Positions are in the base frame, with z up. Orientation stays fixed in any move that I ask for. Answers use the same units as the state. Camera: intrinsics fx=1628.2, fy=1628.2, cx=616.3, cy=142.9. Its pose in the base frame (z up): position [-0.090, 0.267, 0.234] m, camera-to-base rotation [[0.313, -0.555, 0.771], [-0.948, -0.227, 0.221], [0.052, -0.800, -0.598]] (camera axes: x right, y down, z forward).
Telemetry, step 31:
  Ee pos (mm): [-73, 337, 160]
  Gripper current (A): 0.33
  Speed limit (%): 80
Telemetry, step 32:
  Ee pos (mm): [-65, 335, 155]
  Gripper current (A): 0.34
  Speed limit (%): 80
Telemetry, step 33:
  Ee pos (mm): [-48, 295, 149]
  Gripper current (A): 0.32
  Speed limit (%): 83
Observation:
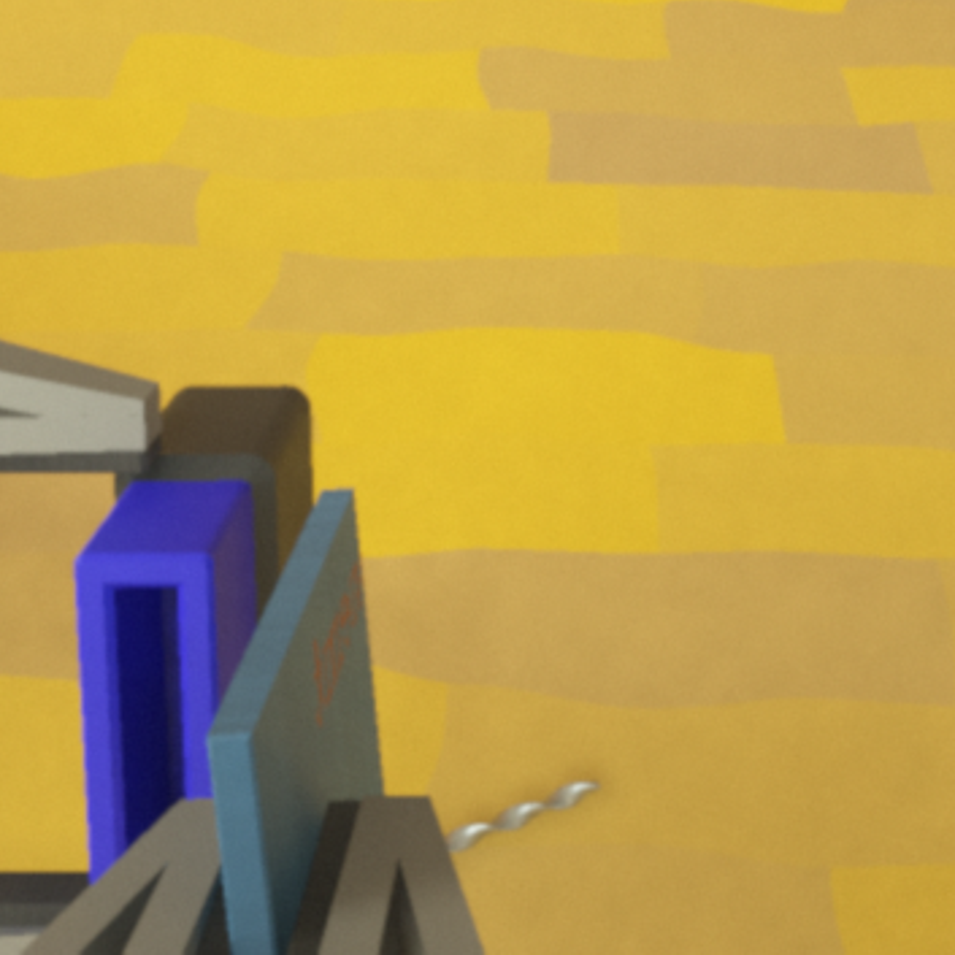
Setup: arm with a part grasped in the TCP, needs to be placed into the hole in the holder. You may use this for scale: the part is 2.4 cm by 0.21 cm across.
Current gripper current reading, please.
0.32 A
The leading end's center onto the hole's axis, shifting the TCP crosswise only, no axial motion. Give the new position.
[-56, 307, 141]
